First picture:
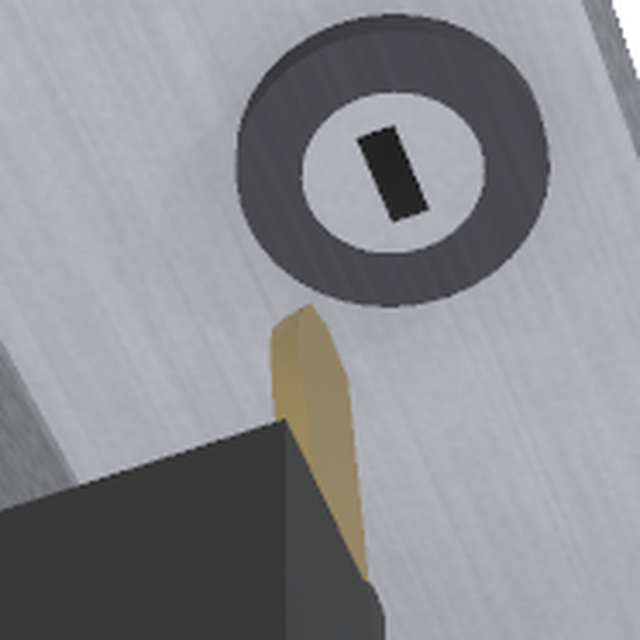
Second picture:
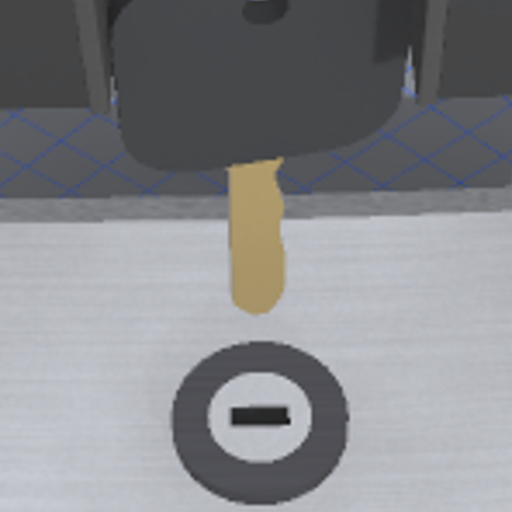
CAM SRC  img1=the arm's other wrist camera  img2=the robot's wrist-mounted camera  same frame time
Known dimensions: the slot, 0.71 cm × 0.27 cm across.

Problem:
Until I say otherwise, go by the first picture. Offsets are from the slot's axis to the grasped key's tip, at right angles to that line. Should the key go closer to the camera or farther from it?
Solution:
Closer

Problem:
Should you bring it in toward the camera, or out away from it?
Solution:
In toward the camera

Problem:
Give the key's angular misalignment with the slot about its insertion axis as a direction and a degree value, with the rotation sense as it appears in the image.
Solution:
anticlockwise 11 deg

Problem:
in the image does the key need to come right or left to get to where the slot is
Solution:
right
